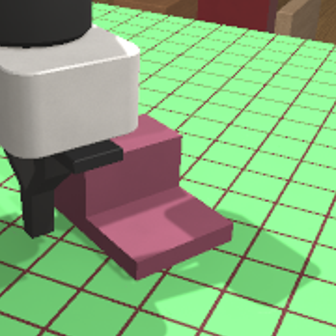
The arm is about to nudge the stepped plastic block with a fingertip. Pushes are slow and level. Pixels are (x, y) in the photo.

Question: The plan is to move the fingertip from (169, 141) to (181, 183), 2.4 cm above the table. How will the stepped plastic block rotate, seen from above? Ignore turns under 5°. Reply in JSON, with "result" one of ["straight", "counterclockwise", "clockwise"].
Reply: {"result": "clockwise"}
